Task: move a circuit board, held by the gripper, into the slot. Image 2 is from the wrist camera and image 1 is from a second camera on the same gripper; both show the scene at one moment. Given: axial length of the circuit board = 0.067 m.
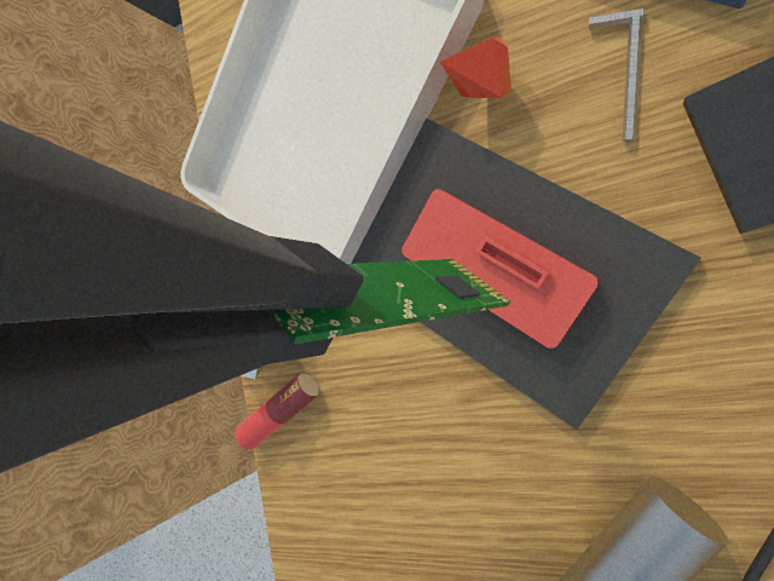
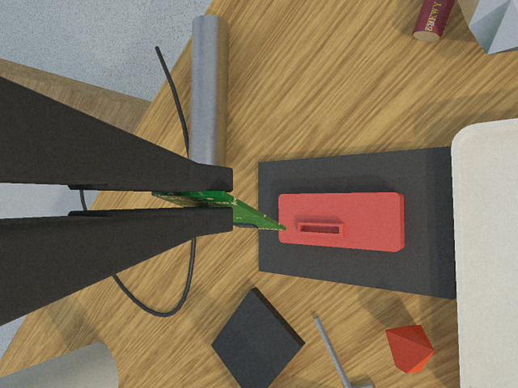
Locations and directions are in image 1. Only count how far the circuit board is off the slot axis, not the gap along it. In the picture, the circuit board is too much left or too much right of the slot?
Too much right
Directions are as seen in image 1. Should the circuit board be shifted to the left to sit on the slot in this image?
Yes
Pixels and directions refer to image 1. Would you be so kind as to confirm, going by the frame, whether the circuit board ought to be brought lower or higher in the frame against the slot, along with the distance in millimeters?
Higher, 6.1 mm
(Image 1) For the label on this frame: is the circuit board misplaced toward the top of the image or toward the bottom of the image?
Bottom
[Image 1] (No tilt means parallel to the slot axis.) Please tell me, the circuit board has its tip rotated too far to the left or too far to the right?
Too far to the right.
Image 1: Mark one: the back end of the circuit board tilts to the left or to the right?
left
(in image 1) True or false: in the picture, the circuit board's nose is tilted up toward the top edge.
True
